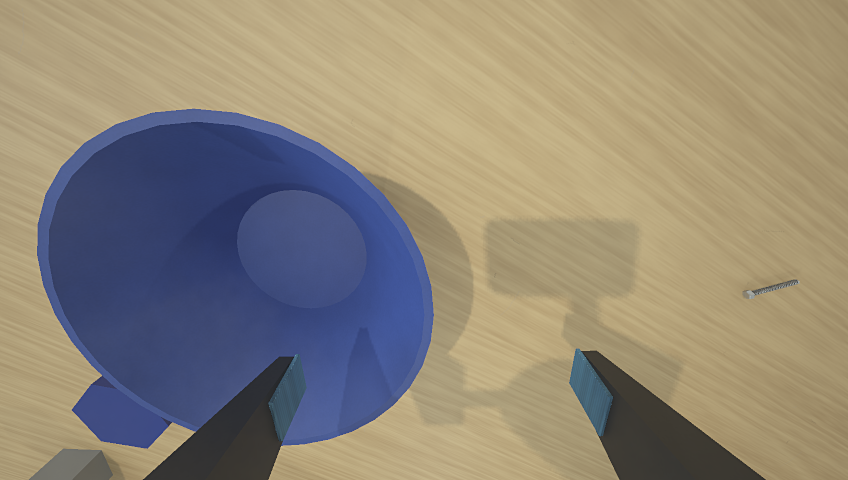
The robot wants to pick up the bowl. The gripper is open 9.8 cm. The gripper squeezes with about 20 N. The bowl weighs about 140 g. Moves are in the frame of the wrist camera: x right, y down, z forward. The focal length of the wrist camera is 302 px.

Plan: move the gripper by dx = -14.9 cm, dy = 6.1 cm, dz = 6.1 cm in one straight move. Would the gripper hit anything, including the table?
Yes

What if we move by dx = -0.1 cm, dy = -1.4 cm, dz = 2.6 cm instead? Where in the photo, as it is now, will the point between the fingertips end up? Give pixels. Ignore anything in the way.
[431, 313]

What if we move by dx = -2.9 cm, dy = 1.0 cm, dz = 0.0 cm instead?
[357, 397]
